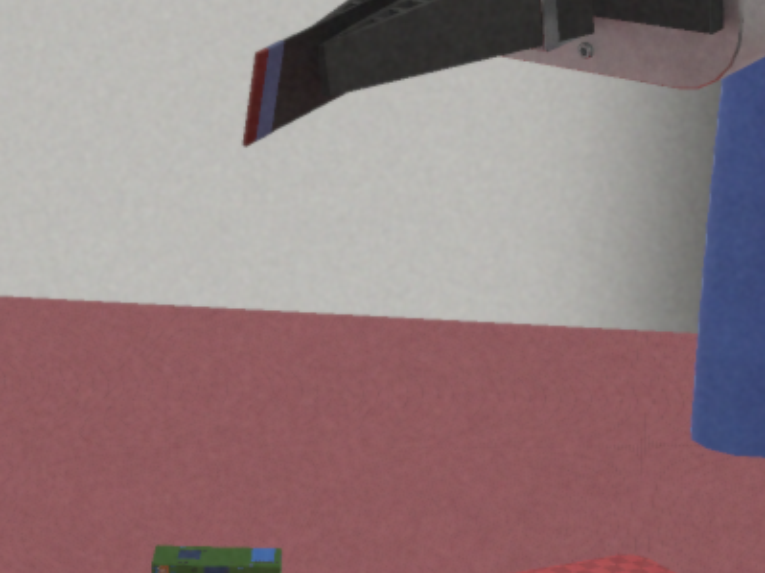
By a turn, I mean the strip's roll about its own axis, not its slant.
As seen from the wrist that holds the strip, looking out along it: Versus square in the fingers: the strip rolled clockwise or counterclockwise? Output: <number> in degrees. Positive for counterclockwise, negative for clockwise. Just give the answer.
20
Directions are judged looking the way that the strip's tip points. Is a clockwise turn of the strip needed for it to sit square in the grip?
yes
